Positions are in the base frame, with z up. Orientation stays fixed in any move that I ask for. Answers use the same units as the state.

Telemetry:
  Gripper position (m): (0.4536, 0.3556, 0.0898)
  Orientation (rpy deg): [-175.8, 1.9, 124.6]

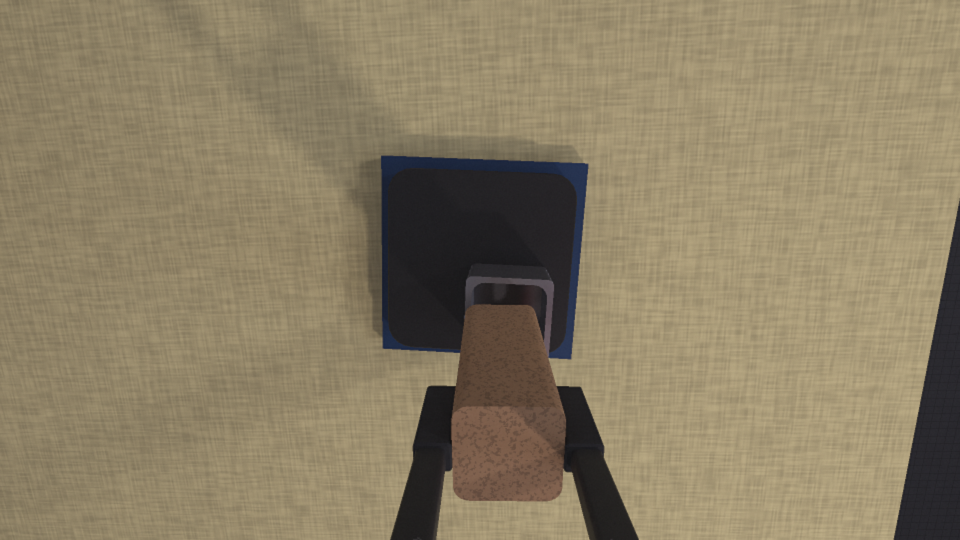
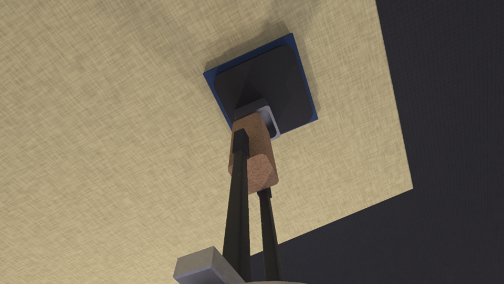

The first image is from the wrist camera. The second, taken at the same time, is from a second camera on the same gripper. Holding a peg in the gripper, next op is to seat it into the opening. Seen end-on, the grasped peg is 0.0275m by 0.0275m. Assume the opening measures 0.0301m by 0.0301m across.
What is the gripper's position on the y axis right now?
0.3556
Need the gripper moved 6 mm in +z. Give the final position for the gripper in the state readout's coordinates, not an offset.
(0.4536, 0.3556, 0.0958)
